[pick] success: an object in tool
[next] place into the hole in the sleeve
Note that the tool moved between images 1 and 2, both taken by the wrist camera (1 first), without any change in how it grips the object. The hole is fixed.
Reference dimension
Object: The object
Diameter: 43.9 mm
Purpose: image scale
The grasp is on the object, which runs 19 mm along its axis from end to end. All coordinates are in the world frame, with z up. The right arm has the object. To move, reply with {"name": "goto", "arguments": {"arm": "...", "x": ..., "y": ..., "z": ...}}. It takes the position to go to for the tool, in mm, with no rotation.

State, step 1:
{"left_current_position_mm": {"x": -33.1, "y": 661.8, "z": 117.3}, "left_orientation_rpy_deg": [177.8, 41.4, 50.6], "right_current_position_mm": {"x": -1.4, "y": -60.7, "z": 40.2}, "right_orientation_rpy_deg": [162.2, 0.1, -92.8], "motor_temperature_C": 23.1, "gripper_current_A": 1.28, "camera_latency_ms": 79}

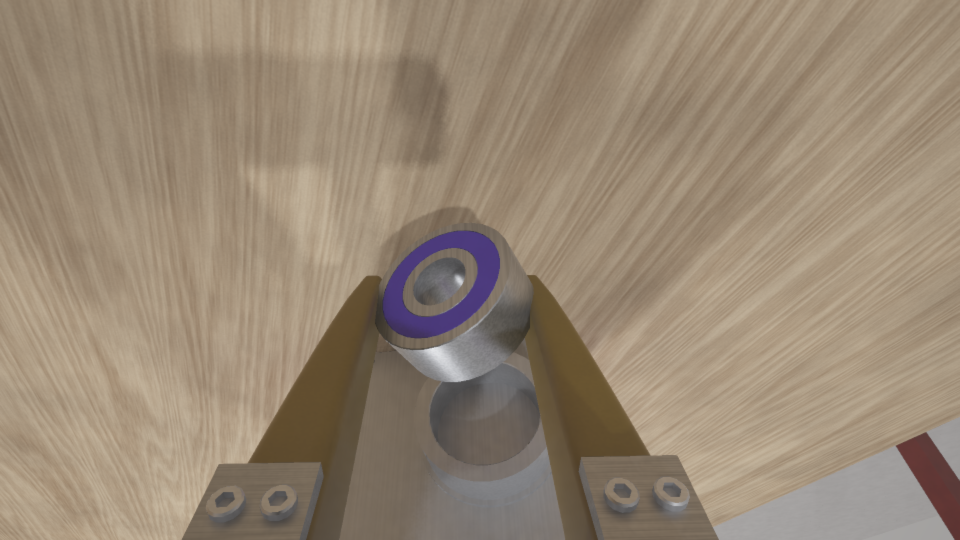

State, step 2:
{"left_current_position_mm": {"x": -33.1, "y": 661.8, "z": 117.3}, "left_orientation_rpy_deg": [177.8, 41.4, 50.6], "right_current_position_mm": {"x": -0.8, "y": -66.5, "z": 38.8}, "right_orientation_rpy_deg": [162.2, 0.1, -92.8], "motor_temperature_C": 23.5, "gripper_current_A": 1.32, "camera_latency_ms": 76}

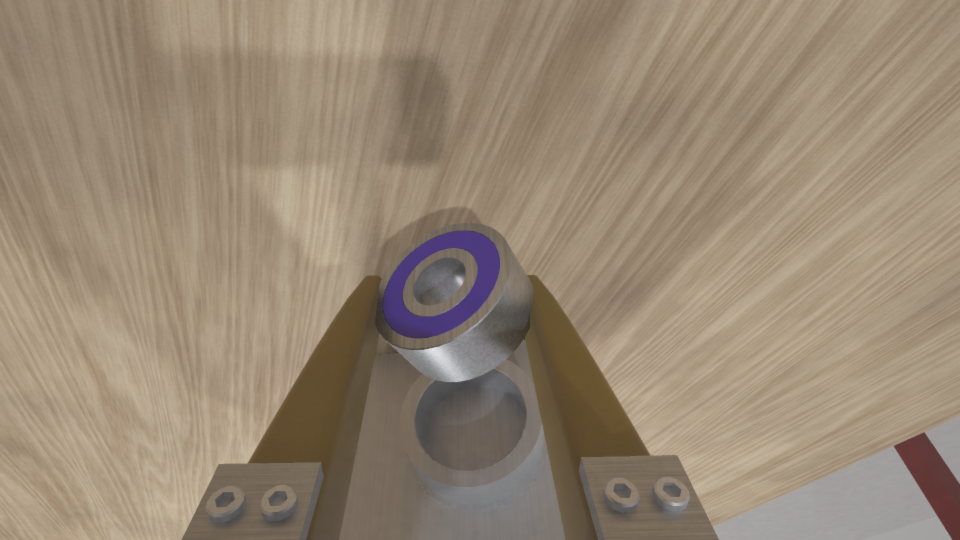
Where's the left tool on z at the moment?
117.3 mm
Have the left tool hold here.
{"name": "goto", "arguments": {"arm": "left", "x": -33.1, "y": 661.8, "z": 117.3}}
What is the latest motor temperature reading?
23.5 C
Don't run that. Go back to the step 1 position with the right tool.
{"name": "goto", "arguments": {"arm": "right", "x": -1.4, "y": -60.7, "z": 40.2}}
